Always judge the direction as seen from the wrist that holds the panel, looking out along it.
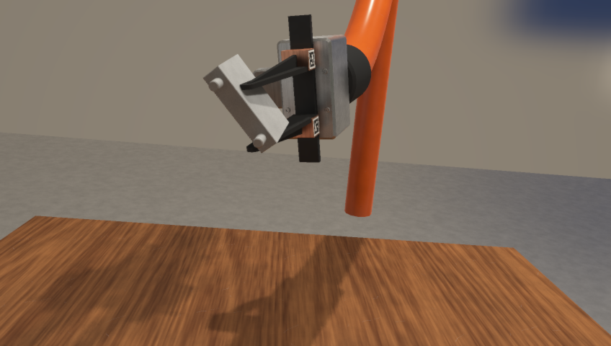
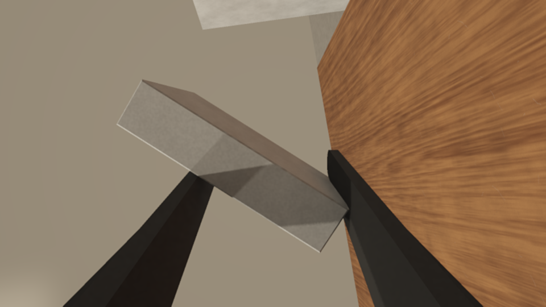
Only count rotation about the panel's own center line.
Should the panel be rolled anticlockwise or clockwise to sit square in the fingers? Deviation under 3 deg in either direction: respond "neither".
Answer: Anticlockwise
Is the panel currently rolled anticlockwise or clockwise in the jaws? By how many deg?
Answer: Clockwise, 32 deg
